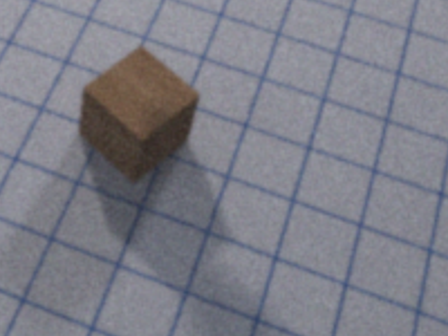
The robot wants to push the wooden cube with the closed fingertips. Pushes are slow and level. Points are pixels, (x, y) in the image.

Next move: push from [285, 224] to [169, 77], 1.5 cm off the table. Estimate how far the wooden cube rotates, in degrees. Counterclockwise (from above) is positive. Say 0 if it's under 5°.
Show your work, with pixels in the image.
In the image, it goes mostly up.
The center of mass is at [137, 114]. Projected to the push's height, it's at [139, 103].
The push's line passes right of the center of mass.
Pushing up, right of the center of mass, turns it counterclockwise.
Answer: 62
